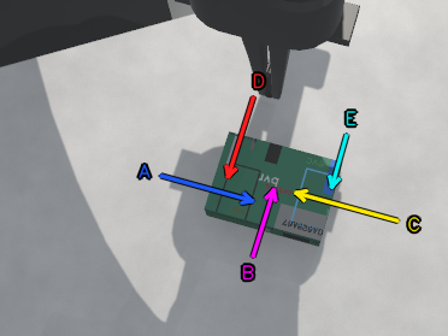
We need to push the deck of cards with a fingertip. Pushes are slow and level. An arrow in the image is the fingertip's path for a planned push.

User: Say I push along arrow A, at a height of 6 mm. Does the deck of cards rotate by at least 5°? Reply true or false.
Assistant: true
